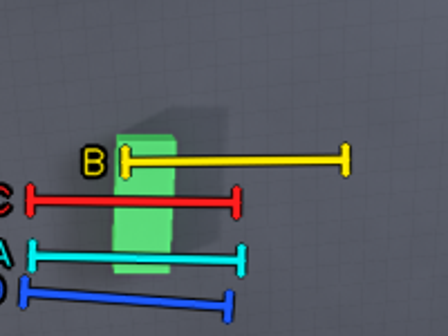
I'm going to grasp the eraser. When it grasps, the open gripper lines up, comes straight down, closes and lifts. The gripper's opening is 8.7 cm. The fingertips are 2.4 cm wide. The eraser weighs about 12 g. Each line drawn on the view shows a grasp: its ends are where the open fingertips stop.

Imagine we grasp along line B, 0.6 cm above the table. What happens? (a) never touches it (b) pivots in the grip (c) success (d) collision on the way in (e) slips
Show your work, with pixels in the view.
Open fingertips: [125, 162] and [345, 159]
Way in: a finger hits the eraser at [126, 141].
Answer: d
